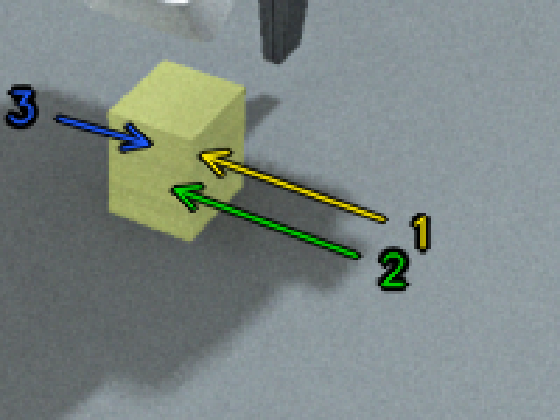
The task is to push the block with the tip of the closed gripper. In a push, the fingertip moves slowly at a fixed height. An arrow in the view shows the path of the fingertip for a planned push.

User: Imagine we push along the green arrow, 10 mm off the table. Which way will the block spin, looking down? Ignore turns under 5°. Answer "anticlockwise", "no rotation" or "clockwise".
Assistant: clockwise

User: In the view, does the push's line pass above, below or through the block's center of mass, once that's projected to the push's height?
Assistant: Below it

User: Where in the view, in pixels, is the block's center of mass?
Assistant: (177, 150)

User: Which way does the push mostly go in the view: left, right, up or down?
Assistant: left

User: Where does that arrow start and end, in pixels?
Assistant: From (357, 256) to (175, 189)
